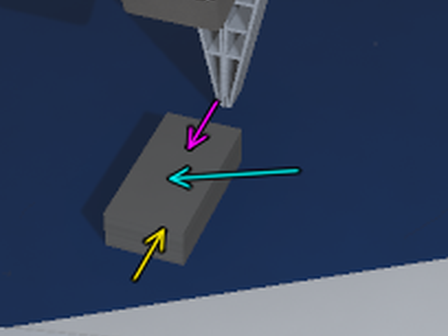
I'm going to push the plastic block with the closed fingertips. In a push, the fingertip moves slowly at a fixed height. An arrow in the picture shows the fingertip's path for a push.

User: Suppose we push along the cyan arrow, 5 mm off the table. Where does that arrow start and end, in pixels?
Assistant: From (298, 170) to (170, 178)

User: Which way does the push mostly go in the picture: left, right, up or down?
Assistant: left

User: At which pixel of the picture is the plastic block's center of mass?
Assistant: (175, 186)

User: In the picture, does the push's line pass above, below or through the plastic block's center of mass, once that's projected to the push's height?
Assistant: Above it

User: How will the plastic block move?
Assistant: It slides, and turns counterclockwise by about 20° (seen from above).
